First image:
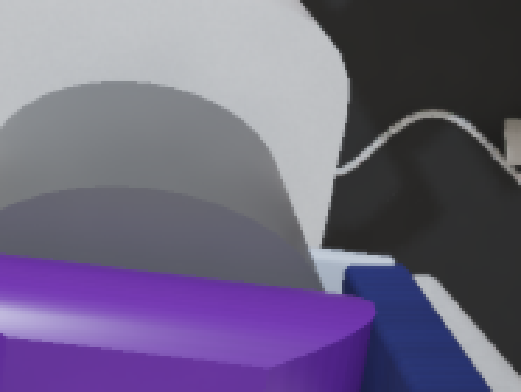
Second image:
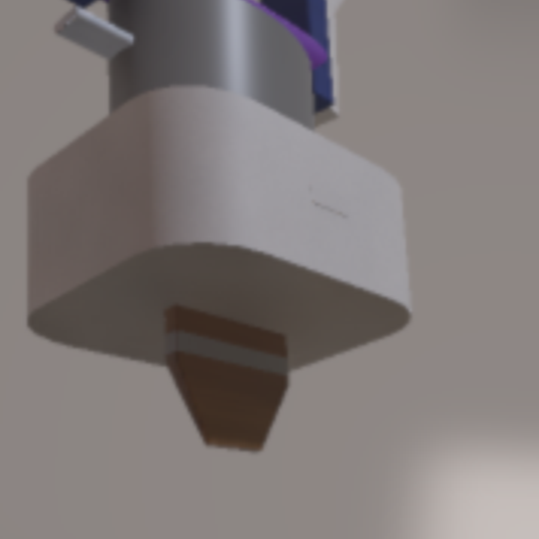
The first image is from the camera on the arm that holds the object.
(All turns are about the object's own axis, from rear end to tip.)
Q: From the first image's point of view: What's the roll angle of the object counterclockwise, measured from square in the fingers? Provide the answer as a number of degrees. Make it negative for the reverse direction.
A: -6
